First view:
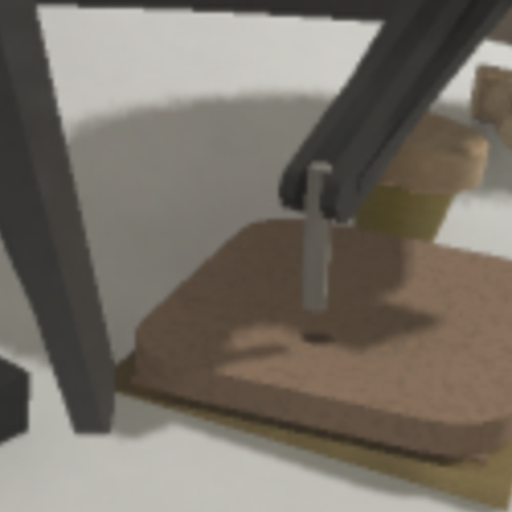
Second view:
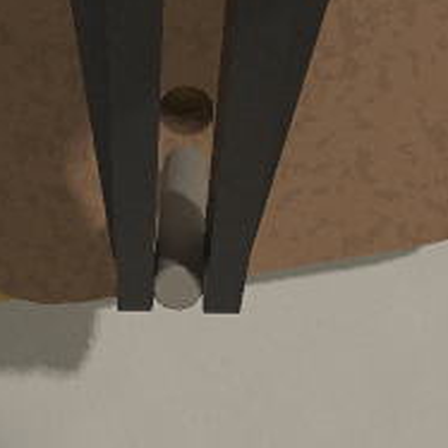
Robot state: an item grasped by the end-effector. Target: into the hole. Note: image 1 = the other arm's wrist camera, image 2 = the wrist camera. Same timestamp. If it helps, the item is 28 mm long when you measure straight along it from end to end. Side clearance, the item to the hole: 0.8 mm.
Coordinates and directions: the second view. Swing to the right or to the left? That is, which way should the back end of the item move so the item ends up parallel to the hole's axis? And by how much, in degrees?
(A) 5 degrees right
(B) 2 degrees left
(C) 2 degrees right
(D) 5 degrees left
C
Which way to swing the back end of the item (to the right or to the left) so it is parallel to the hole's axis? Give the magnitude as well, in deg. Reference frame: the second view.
Right, 2 degrees
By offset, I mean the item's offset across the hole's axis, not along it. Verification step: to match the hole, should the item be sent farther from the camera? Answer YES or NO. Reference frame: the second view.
NO
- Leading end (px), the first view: (312,307)
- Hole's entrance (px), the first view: (317,337)
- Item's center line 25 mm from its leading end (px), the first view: (320,183)
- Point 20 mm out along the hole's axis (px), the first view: (326,242)
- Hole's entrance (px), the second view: (185,111)
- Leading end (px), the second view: (185,164)
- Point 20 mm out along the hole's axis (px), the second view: (187,187)
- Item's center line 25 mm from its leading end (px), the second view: (178,272)
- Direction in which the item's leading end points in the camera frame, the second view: [0.13, -0.52, 0.85]
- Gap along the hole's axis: 7.6 mm
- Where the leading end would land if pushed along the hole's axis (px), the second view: (184,136)
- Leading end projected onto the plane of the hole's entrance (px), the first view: (309,342)
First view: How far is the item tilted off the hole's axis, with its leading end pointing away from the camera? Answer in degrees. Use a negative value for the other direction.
-1
